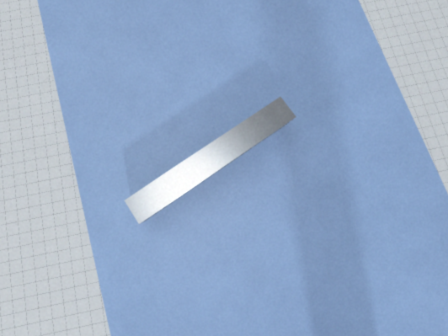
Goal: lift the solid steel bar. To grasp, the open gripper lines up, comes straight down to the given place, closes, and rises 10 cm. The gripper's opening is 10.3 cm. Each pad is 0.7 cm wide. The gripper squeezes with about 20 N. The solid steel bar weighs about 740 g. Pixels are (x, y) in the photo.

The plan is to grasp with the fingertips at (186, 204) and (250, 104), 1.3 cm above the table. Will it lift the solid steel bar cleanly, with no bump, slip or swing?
No.
